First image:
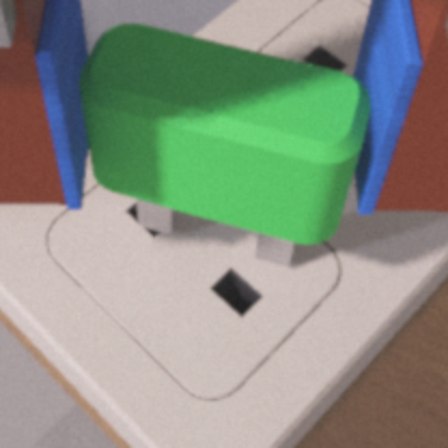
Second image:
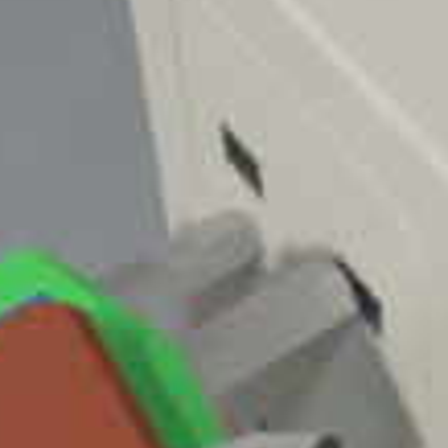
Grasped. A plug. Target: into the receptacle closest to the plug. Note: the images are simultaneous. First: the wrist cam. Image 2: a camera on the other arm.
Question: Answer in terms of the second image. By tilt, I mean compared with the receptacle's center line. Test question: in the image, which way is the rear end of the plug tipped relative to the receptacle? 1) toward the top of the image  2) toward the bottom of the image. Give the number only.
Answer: 2

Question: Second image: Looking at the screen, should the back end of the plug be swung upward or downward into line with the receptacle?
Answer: upward
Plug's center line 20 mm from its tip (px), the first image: (219, 177)

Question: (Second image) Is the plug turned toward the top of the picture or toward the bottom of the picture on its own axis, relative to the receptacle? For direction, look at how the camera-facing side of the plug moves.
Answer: Up

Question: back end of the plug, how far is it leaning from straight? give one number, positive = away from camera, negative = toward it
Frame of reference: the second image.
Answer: +2°
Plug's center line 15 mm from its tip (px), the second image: (163, 328)

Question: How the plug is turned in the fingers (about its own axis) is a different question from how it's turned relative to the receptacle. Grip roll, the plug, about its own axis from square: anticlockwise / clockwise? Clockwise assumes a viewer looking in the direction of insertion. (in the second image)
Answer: Clockwise
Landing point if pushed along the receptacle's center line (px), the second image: (295, 251)
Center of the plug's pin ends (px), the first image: (215, 238)
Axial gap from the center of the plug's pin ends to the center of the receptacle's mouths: 0.6 mm
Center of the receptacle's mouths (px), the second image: (299, 226)

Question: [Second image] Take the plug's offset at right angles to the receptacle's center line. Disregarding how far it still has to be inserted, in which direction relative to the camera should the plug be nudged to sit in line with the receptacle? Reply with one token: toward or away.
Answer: toward

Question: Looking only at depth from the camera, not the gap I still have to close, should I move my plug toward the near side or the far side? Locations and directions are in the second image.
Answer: Toward the near side.
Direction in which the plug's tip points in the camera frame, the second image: [0.80, -0.51, 0.32]
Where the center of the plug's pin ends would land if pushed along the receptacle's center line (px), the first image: (215, 240)
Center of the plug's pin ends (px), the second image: (290, 253)
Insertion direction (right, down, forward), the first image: [0.00, 0.53, 0.85]
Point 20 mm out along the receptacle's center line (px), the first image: (190, 200)
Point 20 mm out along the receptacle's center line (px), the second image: (118, 314)
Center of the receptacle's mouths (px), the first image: (192, 252)

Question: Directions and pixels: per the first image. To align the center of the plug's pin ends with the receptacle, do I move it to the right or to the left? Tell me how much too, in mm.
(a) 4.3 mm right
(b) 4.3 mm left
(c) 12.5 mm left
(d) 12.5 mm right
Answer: b

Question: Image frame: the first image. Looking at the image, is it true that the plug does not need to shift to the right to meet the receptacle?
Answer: Yes
